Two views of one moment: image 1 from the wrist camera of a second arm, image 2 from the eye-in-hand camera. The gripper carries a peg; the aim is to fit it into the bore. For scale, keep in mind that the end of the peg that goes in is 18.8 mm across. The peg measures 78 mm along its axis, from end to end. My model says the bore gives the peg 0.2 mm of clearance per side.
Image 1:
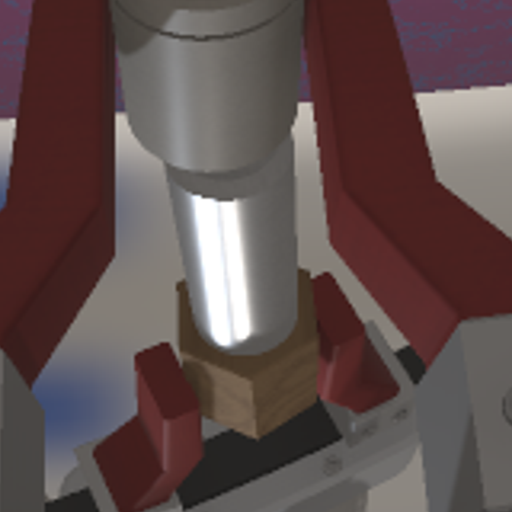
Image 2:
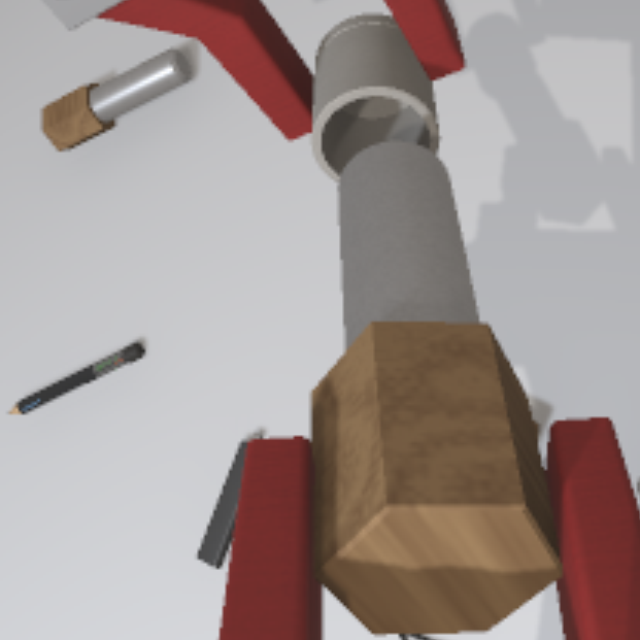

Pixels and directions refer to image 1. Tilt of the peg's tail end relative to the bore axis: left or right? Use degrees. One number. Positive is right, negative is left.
3

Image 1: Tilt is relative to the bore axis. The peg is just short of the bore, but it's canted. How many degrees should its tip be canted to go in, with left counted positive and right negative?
-3°

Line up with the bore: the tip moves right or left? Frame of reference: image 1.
Left

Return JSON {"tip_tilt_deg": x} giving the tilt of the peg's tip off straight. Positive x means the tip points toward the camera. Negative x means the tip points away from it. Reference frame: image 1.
{"tip_tilt_deg": -2}

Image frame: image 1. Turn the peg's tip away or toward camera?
toward

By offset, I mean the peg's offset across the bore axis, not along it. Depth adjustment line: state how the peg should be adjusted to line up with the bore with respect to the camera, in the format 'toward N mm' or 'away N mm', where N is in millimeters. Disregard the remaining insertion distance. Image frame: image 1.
toward 2.2 mm

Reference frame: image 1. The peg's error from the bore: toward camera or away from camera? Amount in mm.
Away from camera, 2.2 mm.
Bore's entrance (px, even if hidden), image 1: (211, 103)
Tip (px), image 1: (227, 138)
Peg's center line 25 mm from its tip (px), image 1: (237, 235)
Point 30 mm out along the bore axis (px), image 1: (216, 224)
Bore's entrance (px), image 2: (375, 142)
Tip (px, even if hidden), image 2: (393, 183)
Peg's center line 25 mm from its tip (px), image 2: (405, 274)
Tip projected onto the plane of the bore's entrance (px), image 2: (391, 147)
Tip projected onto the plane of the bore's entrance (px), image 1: (225, 89)

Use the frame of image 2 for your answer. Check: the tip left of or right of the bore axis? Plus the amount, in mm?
2.7 mm right
